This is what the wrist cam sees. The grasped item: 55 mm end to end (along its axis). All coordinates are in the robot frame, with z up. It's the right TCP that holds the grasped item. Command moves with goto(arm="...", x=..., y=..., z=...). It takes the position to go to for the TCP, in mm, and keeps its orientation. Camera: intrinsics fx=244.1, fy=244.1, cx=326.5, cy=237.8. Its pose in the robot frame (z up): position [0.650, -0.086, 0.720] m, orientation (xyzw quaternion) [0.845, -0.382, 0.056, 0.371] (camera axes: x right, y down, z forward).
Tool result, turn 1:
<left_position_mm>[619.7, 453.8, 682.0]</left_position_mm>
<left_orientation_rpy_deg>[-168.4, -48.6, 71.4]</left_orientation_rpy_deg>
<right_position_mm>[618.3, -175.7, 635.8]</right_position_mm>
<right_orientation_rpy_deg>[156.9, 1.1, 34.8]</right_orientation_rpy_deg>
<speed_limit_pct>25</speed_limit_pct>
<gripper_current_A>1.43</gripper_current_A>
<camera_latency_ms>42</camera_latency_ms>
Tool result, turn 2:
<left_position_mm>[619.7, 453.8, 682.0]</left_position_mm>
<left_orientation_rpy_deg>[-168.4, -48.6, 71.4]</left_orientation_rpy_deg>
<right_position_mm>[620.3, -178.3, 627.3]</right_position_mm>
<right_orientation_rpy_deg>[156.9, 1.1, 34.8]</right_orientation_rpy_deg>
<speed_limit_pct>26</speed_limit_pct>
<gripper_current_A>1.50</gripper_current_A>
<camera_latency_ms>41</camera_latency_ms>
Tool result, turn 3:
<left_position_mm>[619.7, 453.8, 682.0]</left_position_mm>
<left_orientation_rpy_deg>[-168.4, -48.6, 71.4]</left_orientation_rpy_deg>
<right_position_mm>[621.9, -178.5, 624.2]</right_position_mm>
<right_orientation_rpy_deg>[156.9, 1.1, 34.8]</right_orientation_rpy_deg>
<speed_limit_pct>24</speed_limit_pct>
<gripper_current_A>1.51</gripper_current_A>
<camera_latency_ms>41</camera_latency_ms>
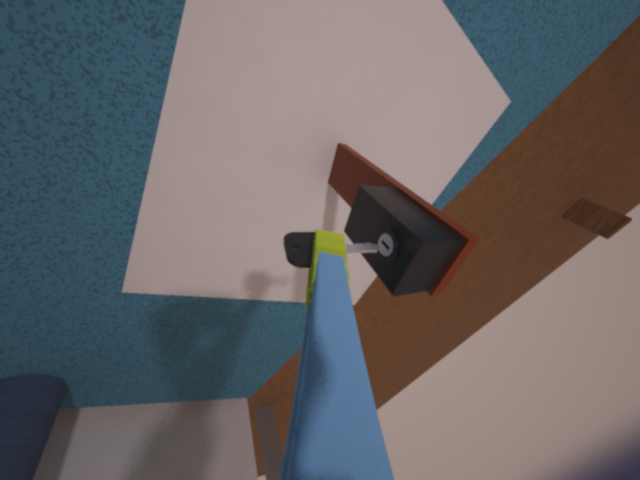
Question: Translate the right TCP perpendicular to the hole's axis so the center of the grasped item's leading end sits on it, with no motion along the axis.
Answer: goto(arm="right", x=621.7, y=-178.6, z=622.3)
